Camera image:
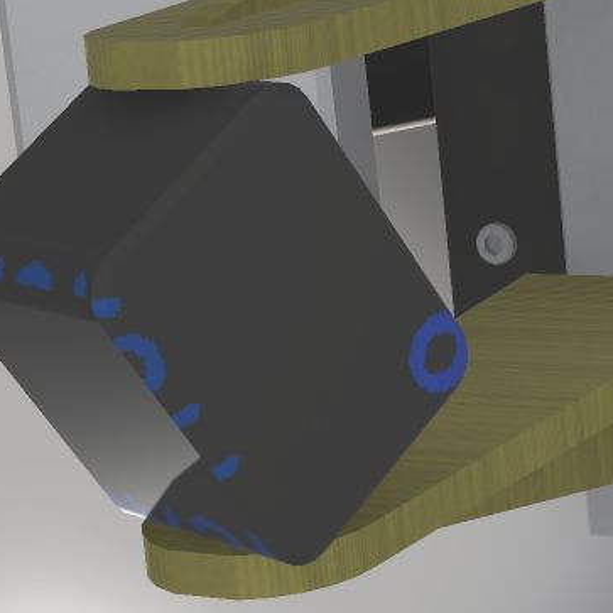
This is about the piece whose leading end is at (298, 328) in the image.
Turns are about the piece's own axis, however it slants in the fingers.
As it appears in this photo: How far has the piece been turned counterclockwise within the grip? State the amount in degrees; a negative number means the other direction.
32
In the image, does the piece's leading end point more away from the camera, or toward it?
toward
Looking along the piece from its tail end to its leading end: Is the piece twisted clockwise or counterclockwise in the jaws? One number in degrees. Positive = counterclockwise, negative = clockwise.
-32
